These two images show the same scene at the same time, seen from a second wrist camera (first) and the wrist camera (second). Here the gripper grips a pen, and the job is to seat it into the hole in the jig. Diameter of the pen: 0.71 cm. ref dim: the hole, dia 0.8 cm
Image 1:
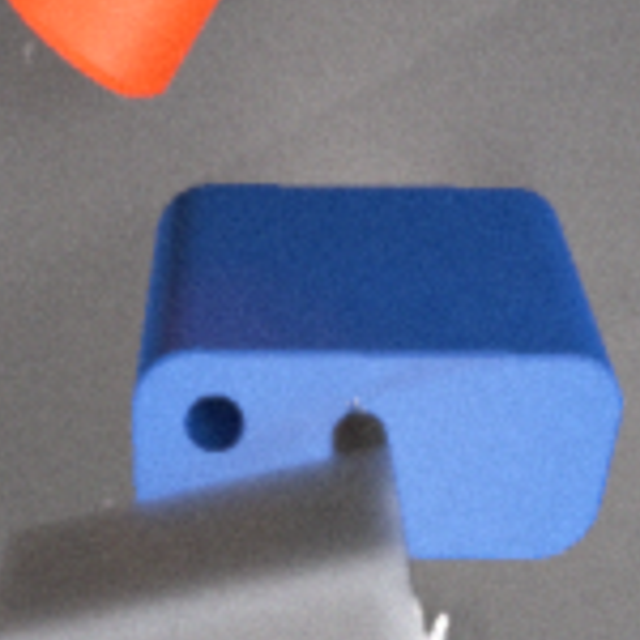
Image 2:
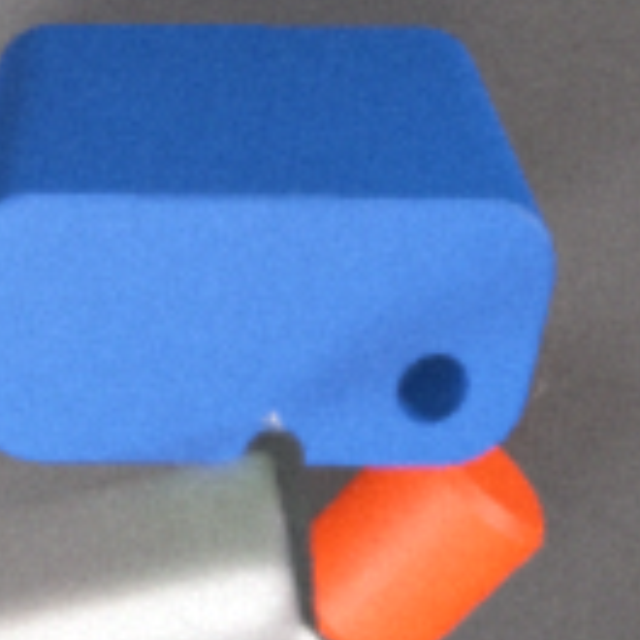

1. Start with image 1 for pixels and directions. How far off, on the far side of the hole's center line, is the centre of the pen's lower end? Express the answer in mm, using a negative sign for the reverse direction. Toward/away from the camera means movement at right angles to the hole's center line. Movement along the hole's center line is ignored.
-2
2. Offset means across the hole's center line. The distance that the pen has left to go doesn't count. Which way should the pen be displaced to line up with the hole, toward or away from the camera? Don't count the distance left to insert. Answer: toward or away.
away
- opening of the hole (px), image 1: (214, 424)
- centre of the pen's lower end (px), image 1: (352, 401)
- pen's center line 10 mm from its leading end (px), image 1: (358, 441)
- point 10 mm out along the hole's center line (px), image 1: (212, 463)
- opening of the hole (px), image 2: (432, 389)
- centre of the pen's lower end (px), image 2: (271, 417)
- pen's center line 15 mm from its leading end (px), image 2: (274, 485)
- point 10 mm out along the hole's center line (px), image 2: (444, 434)
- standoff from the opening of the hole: 0 mm
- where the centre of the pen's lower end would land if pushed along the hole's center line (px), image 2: (270, 417)
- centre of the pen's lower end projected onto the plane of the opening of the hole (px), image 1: (352, 400)
